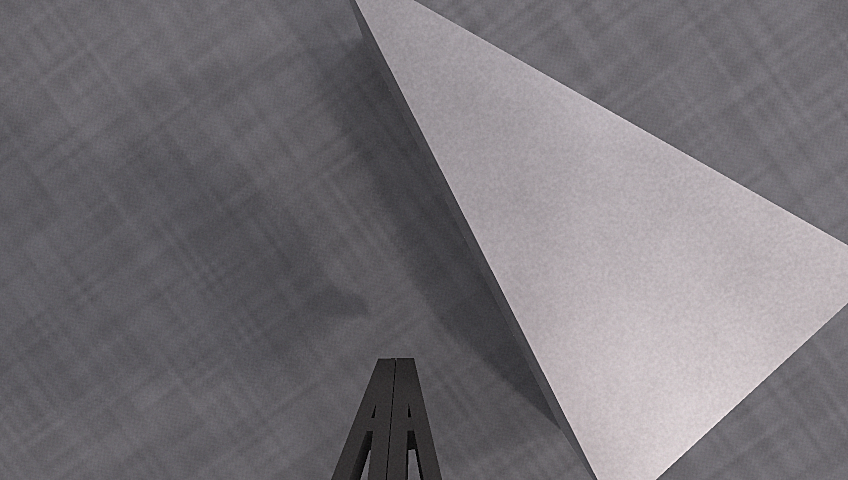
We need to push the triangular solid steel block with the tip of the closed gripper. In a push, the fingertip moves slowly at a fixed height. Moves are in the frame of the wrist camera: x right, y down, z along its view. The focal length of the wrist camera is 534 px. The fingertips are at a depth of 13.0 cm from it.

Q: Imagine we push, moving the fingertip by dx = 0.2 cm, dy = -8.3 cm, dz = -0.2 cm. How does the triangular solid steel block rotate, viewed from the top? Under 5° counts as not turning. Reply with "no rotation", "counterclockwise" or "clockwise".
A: clockwise
